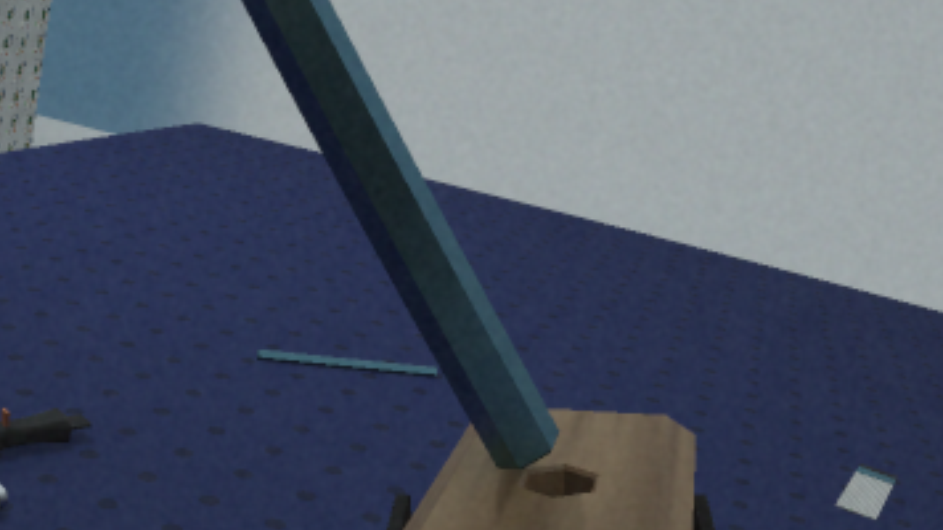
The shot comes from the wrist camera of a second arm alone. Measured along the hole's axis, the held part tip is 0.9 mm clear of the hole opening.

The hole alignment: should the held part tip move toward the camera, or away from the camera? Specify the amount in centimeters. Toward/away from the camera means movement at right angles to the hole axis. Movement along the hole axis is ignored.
toward, 0.14 cm

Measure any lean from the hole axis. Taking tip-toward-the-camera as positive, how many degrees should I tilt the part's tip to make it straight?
3 degrees

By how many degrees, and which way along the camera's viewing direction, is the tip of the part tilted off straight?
3° away from the camera

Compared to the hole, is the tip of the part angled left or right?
Right.

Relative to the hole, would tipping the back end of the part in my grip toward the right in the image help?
Yes

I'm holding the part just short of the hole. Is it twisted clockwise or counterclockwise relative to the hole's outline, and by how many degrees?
Clockwise, 7 degrees.

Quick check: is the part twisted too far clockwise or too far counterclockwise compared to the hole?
clockwise
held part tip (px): (530, 453)
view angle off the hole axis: 67°
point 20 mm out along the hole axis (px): (566, 76)
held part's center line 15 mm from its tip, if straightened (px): (533, 160)
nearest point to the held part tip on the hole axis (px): (559, 463)
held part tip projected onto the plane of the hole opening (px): (530, 469)
